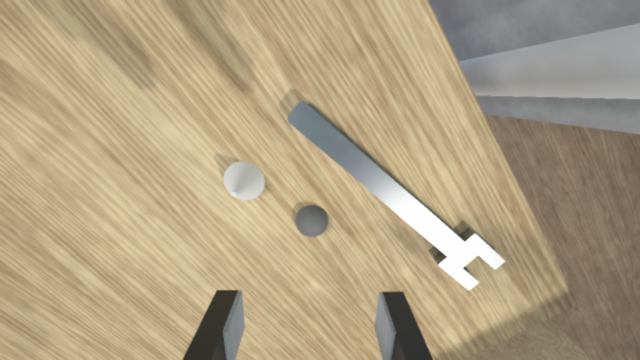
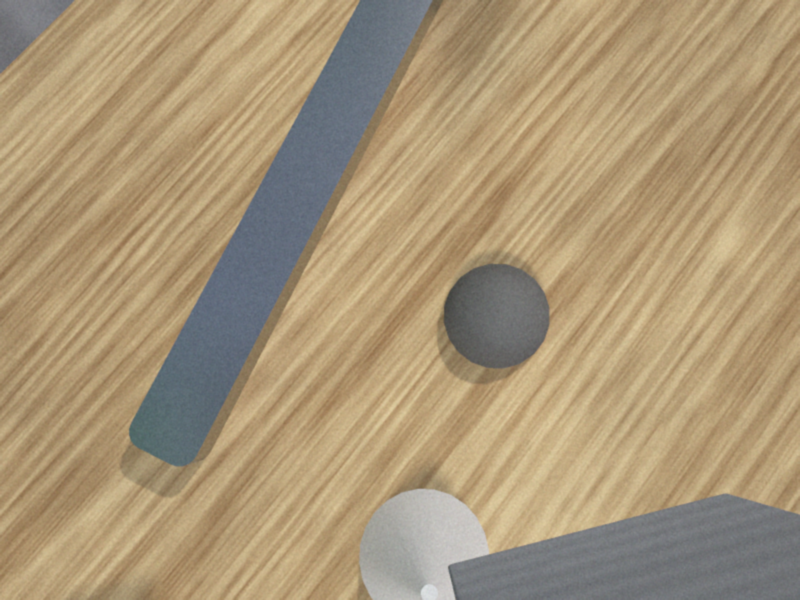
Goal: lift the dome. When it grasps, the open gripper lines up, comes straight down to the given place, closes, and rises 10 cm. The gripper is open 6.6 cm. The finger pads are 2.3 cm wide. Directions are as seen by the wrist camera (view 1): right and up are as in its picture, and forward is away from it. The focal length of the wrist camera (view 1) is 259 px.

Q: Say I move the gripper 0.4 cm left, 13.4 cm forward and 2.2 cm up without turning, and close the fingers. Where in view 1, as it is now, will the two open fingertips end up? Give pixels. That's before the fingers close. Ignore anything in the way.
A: (278, 220) and (344, 222)

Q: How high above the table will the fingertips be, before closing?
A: 1.0 cm

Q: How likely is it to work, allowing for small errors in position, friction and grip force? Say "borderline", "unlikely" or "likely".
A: borderline

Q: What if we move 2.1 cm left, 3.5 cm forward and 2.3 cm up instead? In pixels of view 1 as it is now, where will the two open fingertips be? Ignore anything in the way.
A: (226, 245) and (331, 246)

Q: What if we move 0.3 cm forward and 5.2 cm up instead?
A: (245, 203) and (375, 205)
